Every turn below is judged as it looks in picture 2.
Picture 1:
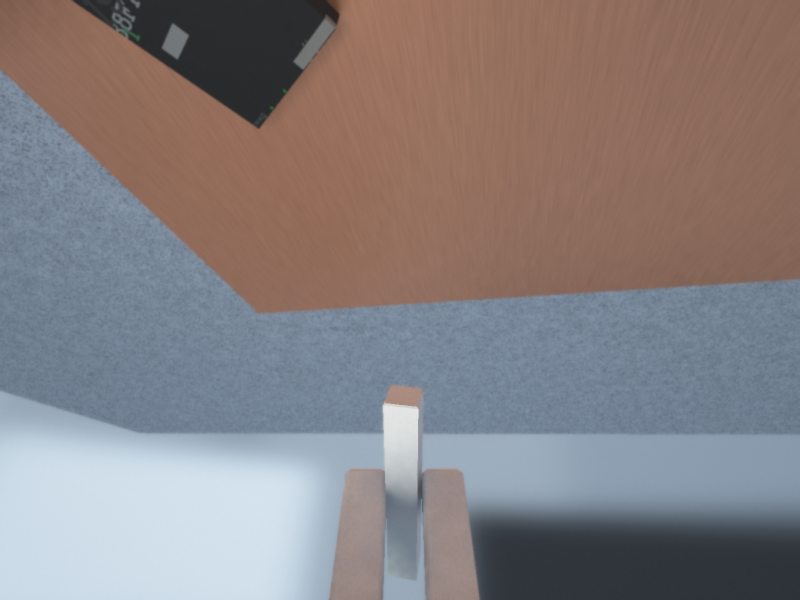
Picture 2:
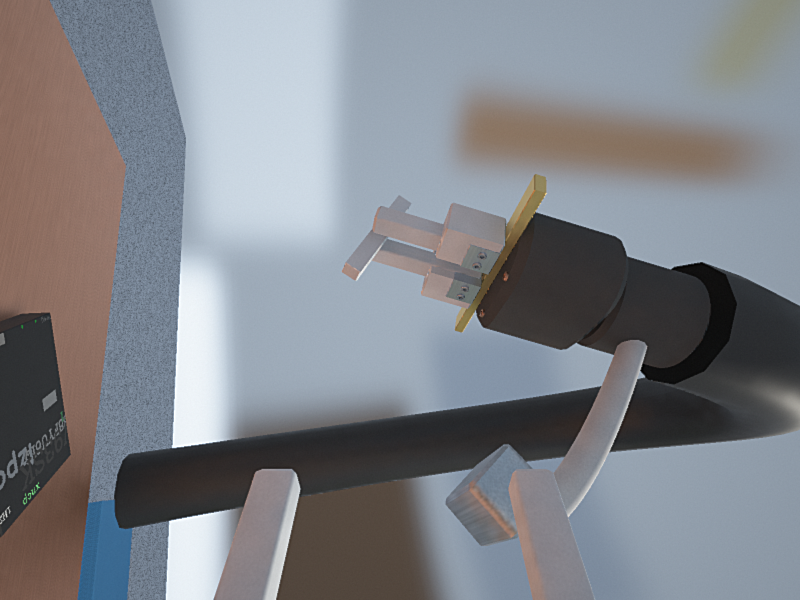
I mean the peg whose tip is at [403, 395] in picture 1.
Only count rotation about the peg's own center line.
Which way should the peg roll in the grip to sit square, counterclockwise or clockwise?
counterclockwise
